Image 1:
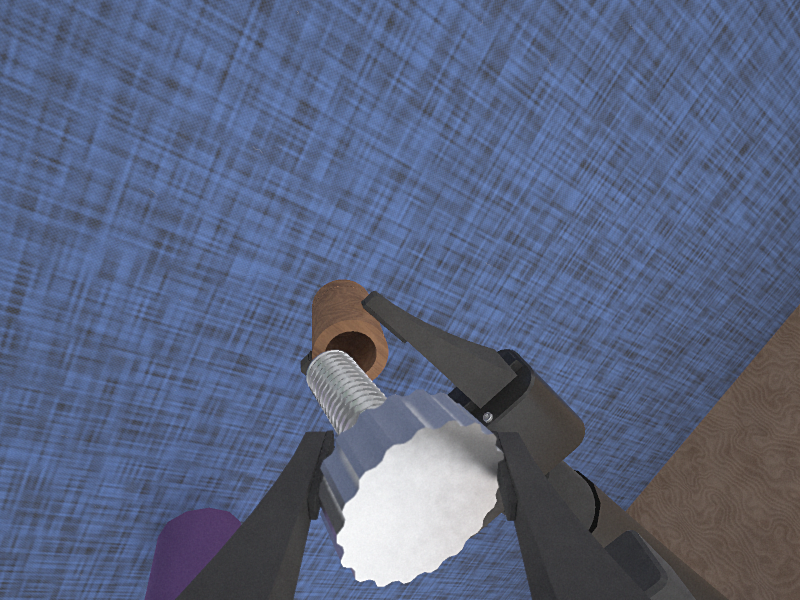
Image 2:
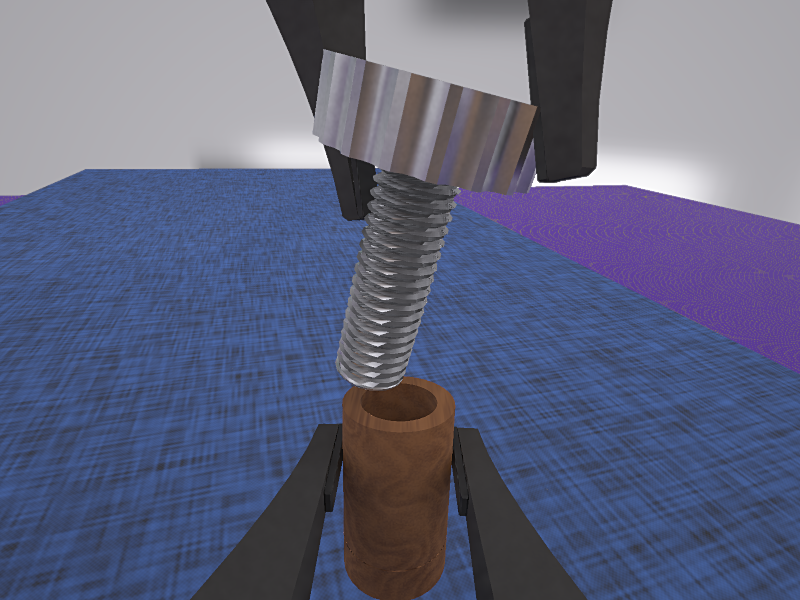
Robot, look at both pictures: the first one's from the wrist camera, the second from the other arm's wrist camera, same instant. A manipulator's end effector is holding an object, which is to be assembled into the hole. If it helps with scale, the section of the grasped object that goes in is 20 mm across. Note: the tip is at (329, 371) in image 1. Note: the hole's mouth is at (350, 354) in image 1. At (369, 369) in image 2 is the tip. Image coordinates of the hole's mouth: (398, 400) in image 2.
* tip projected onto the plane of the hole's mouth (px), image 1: (329, 363)

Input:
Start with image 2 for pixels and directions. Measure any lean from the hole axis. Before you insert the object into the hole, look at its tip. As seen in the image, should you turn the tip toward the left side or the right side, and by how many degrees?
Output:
The right side, 11.6 degrees

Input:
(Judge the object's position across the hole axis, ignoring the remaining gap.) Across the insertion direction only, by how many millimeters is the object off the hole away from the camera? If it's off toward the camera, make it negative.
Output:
+4.4 mm

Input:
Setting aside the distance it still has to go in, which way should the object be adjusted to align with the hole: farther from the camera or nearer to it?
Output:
Nearer
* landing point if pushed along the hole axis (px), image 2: (369, 392)
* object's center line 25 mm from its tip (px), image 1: (354, 404)
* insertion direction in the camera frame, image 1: [-0.19, -0.34, 0.92]

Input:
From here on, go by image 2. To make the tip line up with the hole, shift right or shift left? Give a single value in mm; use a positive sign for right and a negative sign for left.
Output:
8.2

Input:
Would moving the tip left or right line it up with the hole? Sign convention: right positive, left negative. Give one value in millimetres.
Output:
8.2
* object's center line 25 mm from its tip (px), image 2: (389, 291)

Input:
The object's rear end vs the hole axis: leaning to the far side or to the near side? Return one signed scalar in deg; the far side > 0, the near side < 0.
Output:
-12.3
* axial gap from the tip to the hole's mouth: 7.2 mm

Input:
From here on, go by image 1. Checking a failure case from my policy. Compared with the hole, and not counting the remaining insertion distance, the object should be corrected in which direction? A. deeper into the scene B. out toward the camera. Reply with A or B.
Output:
B

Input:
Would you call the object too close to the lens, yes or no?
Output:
No

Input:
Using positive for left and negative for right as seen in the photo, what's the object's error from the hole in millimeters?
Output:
+9.0 mm

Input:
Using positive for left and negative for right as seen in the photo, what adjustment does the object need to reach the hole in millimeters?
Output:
-9.0 mm
